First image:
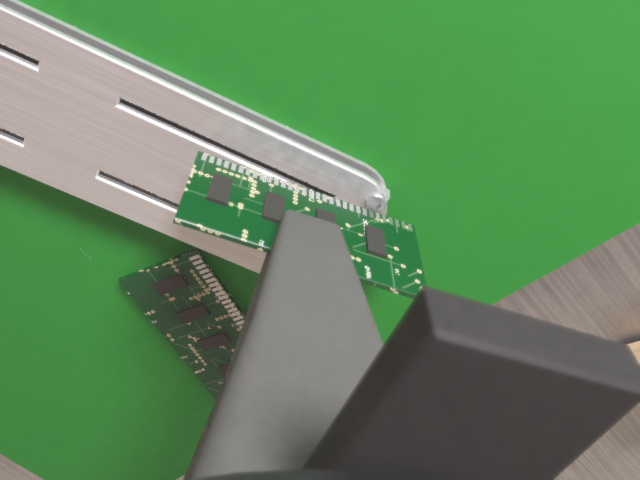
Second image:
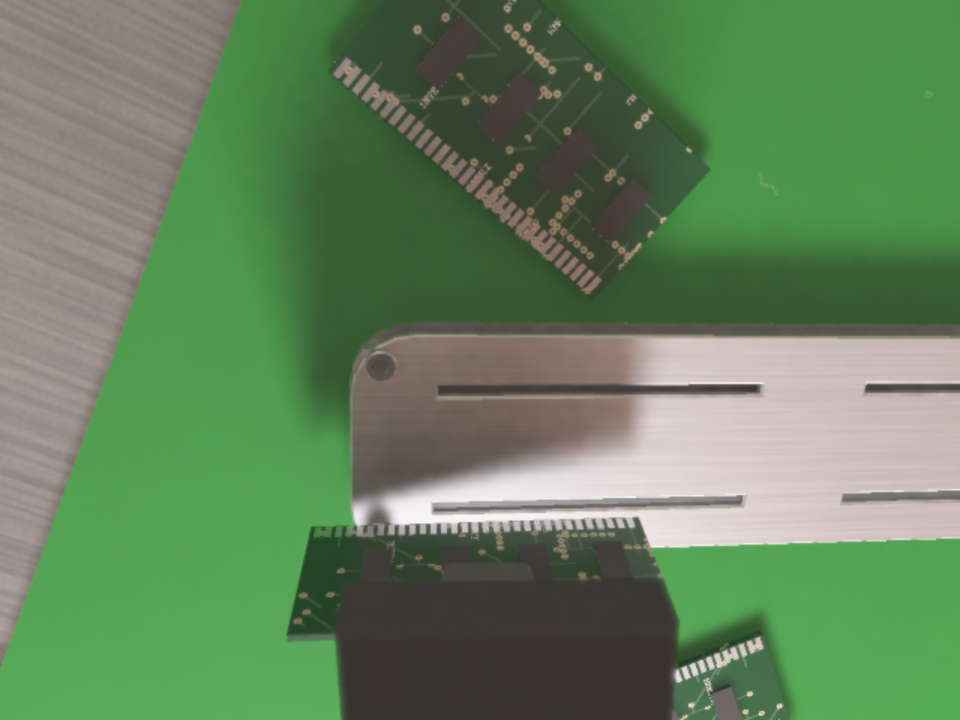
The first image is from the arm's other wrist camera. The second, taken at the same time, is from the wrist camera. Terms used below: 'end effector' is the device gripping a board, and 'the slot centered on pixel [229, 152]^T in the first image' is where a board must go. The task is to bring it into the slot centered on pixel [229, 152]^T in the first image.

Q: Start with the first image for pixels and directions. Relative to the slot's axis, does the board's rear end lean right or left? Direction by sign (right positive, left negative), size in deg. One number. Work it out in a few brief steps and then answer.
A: Leading end at (309, 191)
10 mm back along its center line: (308, 211)
If it were straight, that would be at (305, 210)
The difference has a component of 3.3 px right
At about 3.8 px/mm, that's 3.3 / 3.8 = 0.9 mm
Its rear end leans asin(0.9 / 10) = 5° that way, so its leading end points left
=> 5
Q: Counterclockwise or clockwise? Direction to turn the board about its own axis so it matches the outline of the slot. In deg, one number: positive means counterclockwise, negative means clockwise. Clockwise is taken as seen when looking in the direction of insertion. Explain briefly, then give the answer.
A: Across its leading end, its midline runs from (201, 154) to (409, 225)
Matched to the slot, that would run from (203, 148) to (406, 230)
So it's rolled about 3° counterclockwise
=> -3
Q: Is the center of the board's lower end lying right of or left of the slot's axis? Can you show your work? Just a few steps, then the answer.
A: Leading end at (309, 191), slot at (229, 152)
Gap along the axis ≈ 4.1 mm
Pushed straight in, it lands at (310, 184)
Its miss has a component of 87.1 px right
Scale that way ≈ 3.61 px/mm
Offset = 87.1 / 3.61 = 24.1 mm
=> right
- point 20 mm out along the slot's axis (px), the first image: (212, 188)
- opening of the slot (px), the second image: (592, 504)
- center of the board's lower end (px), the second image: (476, 524)
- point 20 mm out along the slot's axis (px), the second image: (619, 558)
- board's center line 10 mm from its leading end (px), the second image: (478, 553)
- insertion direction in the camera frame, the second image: [-0.13, -0.35, 0.93]
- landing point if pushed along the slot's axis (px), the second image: (473, 514)
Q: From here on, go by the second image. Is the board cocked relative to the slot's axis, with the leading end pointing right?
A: yes
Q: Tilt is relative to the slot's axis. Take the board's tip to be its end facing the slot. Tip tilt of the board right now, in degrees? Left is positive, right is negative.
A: -5°
